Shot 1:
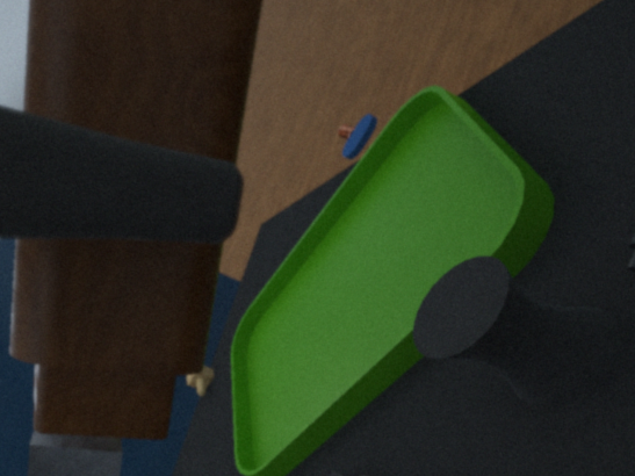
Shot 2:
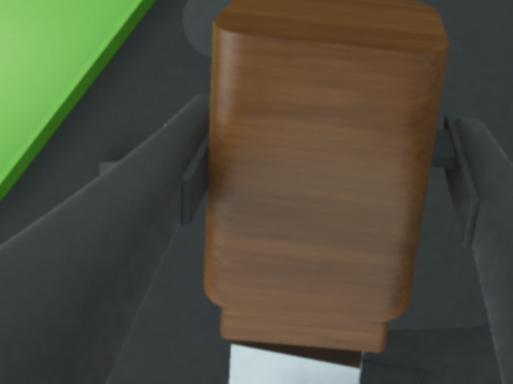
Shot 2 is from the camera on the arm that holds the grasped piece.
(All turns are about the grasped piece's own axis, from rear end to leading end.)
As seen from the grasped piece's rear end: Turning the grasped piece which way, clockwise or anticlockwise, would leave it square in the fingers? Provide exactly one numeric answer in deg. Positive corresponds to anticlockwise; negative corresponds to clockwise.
1.3
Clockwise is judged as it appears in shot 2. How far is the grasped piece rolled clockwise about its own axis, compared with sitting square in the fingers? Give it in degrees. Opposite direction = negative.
1.3
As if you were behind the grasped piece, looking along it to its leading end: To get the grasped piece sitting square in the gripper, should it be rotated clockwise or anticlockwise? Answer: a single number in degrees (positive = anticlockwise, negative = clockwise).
1.3
